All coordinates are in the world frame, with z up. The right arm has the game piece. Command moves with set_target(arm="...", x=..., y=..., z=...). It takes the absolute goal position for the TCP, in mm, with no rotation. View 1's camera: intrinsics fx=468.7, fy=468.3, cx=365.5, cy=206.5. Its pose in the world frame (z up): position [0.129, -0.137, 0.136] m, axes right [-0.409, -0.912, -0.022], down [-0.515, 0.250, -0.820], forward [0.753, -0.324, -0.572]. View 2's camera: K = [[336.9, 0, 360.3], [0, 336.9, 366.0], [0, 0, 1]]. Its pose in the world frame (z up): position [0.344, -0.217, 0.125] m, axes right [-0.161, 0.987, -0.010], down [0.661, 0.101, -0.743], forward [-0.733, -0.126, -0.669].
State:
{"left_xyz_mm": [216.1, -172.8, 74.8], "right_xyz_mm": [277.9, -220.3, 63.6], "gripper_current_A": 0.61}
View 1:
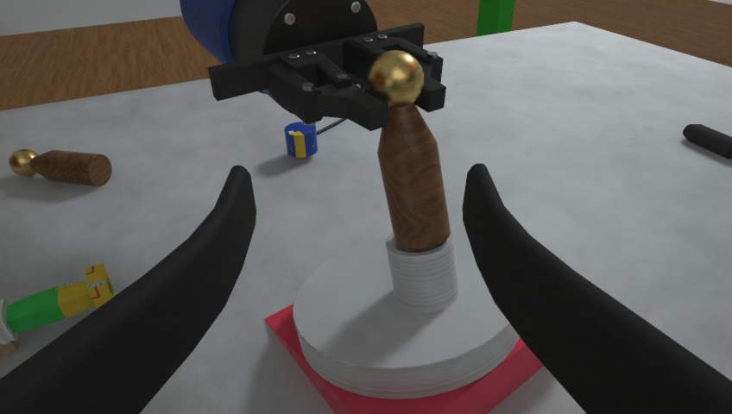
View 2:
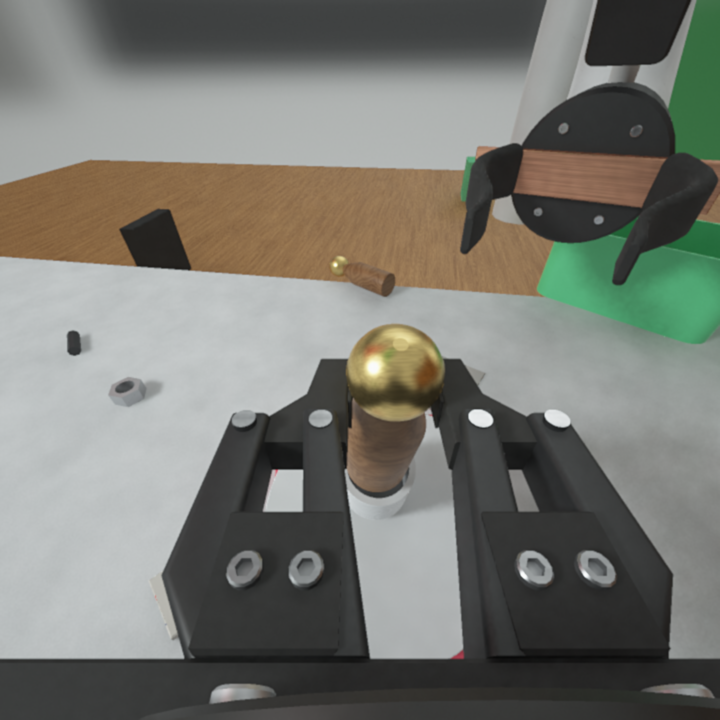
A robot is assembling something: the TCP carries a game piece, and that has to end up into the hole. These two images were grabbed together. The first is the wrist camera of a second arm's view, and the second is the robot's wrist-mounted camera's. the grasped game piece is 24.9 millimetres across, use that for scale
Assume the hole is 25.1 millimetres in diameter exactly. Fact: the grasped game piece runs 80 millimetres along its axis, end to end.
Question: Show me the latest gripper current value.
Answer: 0.61 A

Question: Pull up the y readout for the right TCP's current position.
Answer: -220.3 mm

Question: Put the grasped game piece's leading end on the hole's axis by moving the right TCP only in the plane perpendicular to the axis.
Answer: set_target(arm="right", x=279.5, y=-219.3, z=63.2)
